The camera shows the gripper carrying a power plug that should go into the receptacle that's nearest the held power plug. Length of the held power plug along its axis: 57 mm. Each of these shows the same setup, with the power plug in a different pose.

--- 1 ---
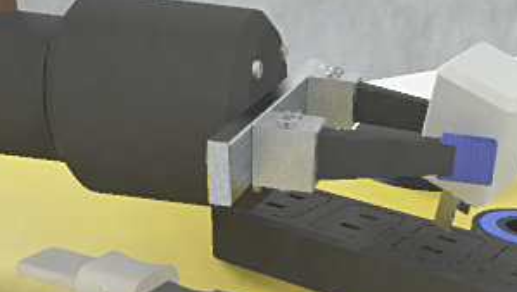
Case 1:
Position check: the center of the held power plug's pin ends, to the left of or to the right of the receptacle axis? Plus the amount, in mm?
right, 2.9 mm
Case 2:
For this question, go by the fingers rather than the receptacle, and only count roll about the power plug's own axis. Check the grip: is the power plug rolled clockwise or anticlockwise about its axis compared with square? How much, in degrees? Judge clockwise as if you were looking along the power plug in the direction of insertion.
clockwise, 25°
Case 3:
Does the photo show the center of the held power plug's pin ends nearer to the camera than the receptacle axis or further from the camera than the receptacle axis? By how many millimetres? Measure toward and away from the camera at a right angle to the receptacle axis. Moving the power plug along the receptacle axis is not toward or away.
nearer, 1.1 mm
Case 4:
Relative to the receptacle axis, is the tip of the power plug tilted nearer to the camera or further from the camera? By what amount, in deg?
further, 19°
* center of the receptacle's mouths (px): (439, 244)
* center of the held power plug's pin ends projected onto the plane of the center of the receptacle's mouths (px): (447, 246)

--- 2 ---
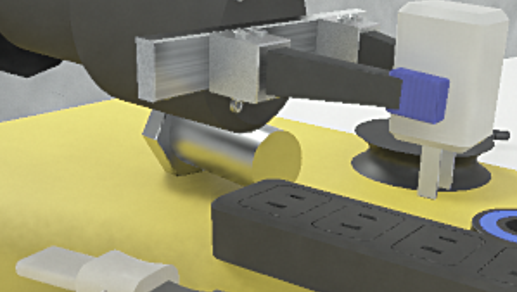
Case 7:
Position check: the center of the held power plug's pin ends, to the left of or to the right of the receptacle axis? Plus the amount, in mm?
left, 3.8 mm
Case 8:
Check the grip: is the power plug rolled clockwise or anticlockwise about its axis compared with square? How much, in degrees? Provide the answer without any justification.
0°
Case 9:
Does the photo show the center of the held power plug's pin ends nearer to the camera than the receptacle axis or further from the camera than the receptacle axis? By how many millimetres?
nearer, 8.3 mm
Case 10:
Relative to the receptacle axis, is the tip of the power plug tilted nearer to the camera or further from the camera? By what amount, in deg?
0°
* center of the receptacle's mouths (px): (439, 244)
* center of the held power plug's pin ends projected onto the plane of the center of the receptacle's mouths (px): (427, 251)

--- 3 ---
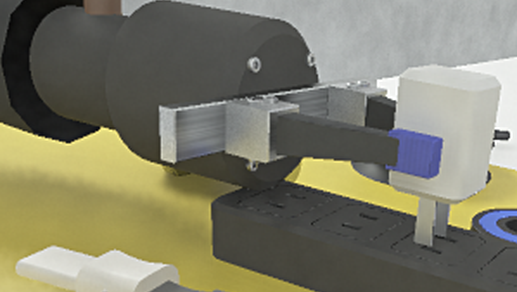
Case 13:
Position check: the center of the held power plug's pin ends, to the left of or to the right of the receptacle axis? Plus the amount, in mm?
left, 3.4 mm
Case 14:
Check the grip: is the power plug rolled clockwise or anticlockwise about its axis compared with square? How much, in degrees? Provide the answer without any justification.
anticlockwise, 1°
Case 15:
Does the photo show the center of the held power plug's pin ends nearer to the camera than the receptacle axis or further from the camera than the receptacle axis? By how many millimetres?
further, 1.4 mm
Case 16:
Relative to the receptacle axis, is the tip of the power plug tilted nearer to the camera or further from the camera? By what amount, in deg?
nearer, 3°
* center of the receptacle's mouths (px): (439, 244)
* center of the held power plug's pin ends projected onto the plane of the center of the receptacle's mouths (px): (430, 241)

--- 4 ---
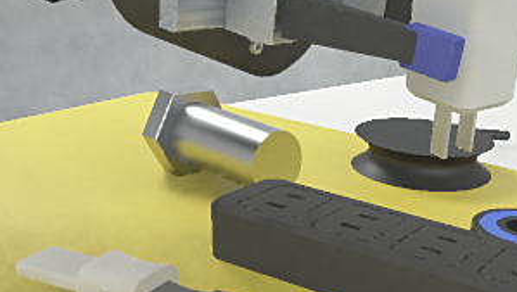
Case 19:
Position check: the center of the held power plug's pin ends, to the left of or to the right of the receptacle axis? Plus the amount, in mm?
0.0 mm
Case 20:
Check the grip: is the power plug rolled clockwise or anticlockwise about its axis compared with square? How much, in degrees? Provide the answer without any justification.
clockwise, 18°
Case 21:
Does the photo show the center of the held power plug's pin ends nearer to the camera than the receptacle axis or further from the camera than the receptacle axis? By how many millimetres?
further, 2.4 mm
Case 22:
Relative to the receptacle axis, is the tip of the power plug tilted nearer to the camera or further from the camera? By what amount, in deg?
further, 5°
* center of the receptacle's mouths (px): (439, 244)
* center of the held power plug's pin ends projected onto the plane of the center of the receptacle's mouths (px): (439, 241)

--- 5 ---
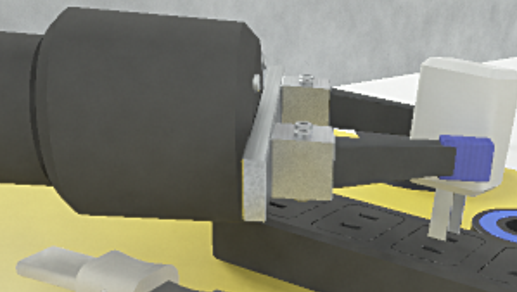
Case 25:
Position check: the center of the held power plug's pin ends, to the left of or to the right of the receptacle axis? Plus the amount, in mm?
right, 1.2 mm
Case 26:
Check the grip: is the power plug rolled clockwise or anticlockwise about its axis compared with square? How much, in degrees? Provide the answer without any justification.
clockwise, 32°
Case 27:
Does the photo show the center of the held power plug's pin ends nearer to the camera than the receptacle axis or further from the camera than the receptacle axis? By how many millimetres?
nearer, 2.8 mm
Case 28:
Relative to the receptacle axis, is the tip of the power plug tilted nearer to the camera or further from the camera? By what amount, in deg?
nearer, 6°
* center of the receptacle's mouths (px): (439, 244)
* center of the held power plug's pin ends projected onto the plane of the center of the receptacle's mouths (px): (442, 247)

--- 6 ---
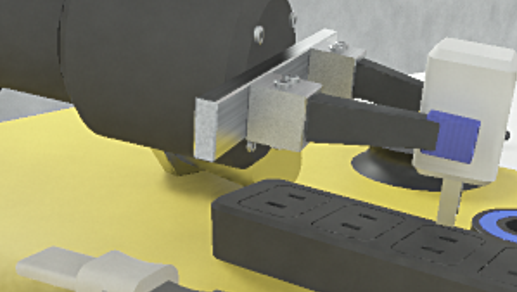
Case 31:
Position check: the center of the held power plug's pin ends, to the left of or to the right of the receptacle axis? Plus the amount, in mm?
right, 1.6 mm
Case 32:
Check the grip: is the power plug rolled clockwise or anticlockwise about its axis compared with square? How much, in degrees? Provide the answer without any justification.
0°
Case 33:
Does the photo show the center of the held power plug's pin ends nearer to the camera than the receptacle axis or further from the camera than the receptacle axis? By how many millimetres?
further, 1.5 mm
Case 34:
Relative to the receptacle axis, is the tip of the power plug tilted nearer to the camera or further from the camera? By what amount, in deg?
further, 2°
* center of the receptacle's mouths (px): (439, 244)
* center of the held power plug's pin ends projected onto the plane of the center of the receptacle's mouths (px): (444, 243)

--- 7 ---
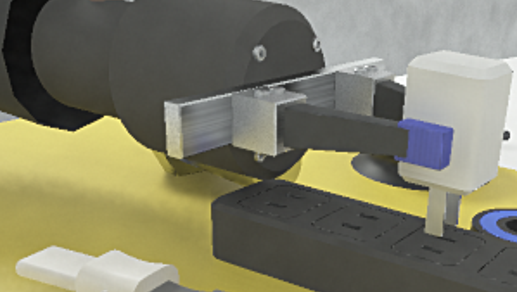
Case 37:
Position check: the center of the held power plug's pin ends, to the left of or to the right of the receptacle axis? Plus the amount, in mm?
0.0 mm
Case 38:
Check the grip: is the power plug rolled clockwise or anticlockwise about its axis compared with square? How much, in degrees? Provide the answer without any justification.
0°
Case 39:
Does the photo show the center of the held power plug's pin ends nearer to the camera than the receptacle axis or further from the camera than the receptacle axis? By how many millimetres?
0.0 mm
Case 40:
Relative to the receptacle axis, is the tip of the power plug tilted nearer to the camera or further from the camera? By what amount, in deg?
0°
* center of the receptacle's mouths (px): (439, 244)
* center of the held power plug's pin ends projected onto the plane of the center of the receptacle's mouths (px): (439, 244)
